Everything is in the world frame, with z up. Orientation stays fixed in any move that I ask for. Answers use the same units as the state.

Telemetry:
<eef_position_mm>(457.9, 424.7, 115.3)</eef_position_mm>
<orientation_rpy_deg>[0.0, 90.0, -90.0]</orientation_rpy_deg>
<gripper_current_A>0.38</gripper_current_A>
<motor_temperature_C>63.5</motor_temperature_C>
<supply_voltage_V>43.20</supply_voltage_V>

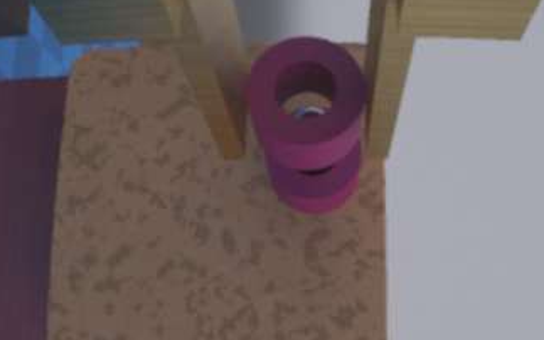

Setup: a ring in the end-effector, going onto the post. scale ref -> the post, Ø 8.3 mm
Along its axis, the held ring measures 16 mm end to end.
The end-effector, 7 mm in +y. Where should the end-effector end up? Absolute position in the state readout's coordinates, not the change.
(457.9, 431.7, 115.3)
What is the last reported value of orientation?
[0.0, 90.0, -90.0]
